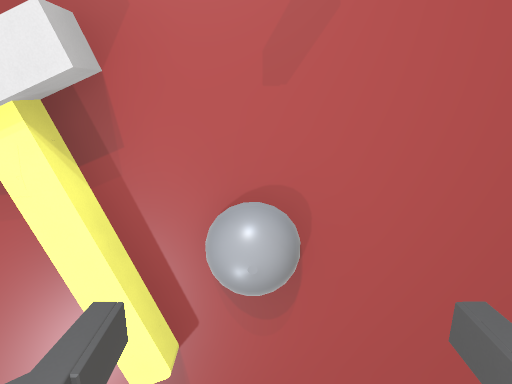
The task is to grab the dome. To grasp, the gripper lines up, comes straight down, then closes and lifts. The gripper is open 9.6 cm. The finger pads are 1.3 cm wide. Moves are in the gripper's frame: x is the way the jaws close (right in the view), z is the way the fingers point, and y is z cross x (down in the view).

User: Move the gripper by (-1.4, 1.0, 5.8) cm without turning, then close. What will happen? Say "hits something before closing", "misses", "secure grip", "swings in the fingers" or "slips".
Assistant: slips

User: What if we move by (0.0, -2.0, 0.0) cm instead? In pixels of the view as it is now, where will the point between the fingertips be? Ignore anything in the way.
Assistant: (290, 259)

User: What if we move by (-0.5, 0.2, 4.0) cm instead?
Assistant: (267, 263)

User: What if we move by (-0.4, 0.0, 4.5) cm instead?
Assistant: (270, 253)

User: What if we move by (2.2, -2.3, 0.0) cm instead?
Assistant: (370, 250)

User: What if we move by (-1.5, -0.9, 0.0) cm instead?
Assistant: (239, 294)

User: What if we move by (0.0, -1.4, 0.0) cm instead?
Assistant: (290, 278)

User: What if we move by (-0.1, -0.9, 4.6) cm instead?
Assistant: (277, 233)

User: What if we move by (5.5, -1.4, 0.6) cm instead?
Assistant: (470, 268)
